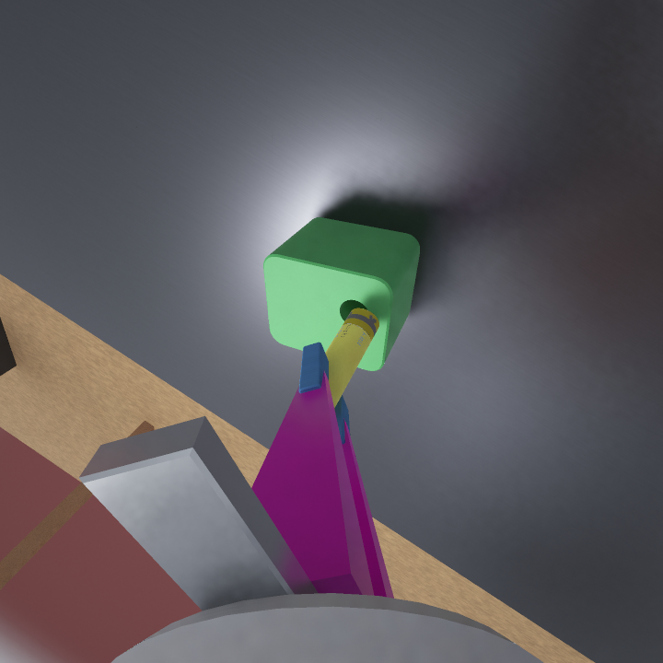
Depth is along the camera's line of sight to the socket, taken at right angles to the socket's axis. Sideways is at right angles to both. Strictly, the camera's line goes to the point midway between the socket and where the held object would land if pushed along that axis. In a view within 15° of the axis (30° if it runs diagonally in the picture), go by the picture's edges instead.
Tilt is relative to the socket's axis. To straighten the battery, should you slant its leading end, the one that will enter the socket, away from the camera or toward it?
away
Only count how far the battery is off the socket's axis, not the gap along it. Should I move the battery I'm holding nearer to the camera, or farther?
I should move it farther.
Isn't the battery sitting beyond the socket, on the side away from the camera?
No
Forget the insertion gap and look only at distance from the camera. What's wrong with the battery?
Too close to the camera.
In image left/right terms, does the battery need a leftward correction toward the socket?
Yes
